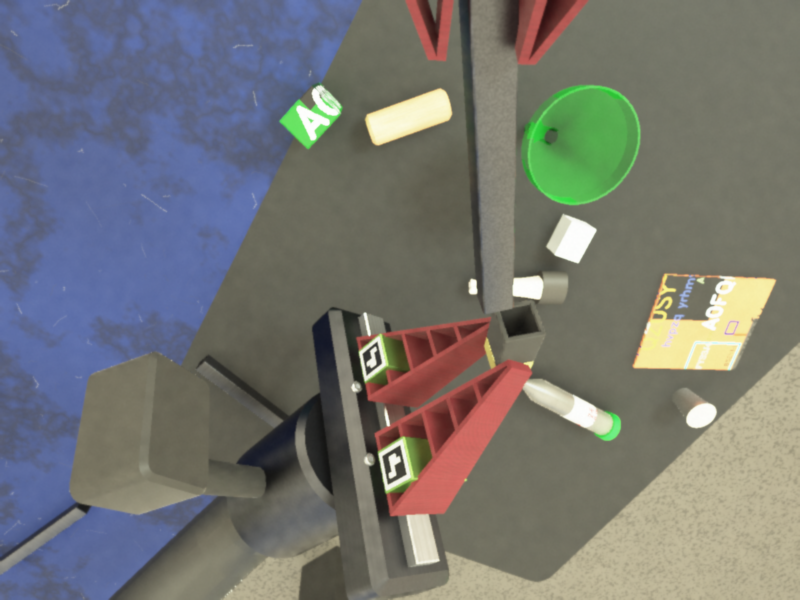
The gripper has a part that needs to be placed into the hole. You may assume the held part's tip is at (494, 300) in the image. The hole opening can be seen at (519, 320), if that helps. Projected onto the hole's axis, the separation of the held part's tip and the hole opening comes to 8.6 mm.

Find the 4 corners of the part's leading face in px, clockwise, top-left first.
(476, 293), (504, 287), (513, 308), (483, 314)
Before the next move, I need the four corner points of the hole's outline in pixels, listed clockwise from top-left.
(499, 309), (529, 304), (539, 330), (508, 336)
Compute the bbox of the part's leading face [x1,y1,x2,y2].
[476, 287, 513, 314]
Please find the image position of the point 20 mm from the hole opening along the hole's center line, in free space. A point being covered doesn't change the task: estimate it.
(530, 287)
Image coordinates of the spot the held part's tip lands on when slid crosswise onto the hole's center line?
(523, 307)
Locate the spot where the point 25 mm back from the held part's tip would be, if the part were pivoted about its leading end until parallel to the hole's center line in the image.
(505, 254)
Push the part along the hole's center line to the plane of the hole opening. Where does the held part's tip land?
(491, 313)
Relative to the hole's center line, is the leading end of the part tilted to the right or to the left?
Right
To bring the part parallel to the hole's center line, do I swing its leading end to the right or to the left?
Left
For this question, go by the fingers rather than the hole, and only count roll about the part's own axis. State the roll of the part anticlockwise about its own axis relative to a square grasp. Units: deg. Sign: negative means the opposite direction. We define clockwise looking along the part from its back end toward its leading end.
9
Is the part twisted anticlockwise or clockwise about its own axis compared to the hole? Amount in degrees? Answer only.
0°
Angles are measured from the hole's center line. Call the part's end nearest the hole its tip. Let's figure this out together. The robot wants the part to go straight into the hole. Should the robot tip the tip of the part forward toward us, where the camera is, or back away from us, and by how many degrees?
Back away from us, 8 degrees.
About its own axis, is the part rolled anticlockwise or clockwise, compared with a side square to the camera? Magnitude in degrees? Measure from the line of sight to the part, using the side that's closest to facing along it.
15° anticlockwise
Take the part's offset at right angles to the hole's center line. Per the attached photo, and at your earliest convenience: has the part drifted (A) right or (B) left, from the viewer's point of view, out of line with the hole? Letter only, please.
B
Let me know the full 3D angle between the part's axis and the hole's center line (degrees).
13
